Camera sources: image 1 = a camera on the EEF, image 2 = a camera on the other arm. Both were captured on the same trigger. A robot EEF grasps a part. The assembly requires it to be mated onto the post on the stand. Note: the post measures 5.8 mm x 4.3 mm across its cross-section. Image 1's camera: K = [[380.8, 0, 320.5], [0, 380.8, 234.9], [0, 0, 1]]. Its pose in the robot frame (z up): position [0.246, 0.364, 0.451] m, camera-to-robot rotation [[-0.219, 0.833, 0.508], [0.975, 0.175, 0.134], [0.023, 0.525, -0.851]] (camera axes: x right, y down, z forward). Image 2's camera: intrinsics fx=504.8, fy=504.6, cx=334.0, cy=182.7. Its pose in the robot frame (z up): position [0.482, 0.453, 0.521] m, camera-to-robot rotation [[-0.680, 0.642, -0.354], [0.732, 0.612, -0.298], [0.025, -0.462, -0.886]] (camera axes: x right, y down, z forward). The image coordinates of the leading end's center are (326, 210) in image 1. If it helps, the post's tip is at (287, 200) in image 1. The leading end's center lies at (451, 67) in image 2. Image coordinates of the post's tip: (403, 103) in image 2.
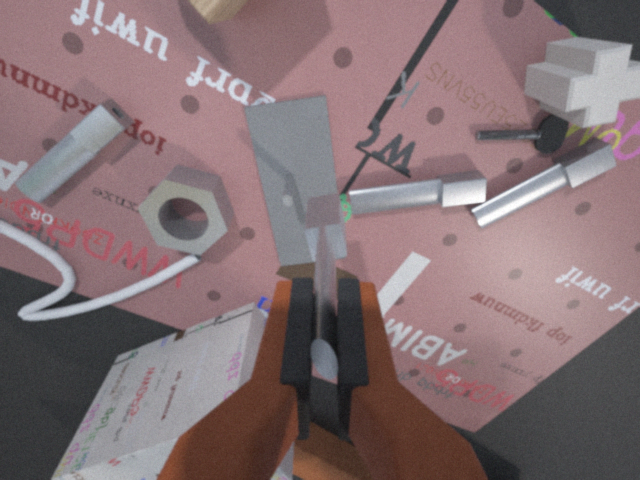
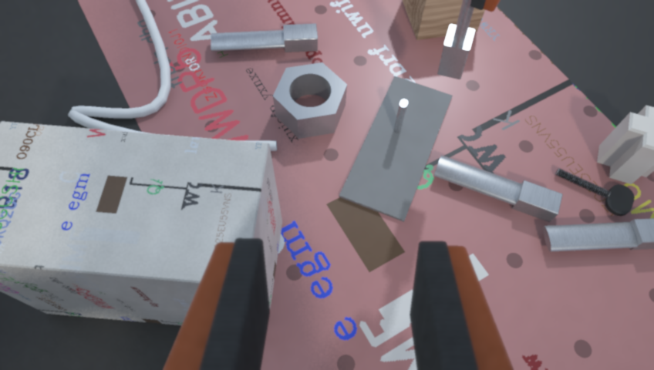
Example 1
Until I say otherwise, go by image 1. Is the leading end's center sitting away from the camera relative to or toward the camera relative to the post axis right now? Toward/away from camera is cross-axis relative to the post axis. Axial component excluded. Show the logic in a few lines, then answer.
Image 1: leading end at (326, 210), post at (287, 200)
Image 2: leading end at (451, 67), post at (403, 103)
Let g be the gap along the axis, d the offset away from image 1's camera, and s the offset to the right in image 1
s ≈ 16.5 mm
In image 1 it looks 1.9 mm out along the axis: 0.45 g + 0.89 d - 0.09 s = 1.9
In image 2 it looks 22.8 mm out along the axis: 0.61 g - 0.75 d - 0.25 s = 22.8
Solving: g = 30.1 mm, d = -11.4 mm
Answer: toward
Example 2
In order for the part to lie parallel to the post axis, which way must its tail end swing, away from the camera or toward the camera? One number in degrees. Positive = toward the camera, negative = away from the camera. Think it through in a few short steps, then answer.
If it were straight, the part would be seen about 28° from end-on
It's seen about 30° from end-on
Its tail end leans 30 - 28 = 2° away from the camera, so its leading end points toward the camera
Answer: 2
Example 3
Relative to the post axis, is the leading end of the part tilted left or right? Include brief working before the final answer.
Leading end at (326, 210)
50 mm back along its center line: (325, 302)
If it were straight, that would be at (333, 296)
The difference has a component of 7.3 px left
At about 3.64 px/mm, that's 7.3 / 3.64 = 2.0 mm
Its tail end leans asin(2.0 / 50) = 2° that way, so its leading end points right
Answer: right
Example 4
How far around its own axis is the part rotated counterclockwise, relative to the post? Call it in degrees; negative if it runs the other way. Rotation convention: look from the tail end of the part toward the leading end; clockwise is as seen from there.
5
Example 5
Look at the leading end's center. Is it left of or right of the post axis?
right
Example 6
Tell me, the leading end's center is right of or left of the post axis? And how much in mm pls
16.5 mm right
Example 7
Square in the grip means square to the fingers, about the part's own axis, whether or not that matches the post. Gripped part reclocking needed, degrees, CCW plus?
-12°
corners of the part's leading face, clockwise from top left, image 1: (307, 197), (338, 192), (345, 222), (315, 227)
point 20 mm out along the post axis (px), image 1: (285, 221)
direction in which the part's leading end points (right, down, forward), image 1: [0.02, -0.56, 0.83]
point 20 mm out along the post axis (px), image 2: (409, 80)
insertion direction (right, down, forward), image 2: [-0.02, 0.46, 0.89]
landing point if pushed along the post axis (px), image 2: (439, 102)
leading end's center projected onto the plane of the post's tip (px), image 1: (324, 179)
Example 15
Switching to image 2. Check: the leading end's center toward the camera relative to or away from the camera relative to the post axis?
away
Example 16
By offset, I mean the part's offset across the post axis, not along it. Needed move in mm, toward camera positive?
6.7 mm
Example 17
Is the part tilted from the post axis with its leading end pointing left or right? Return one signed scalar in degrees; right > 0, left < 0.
3
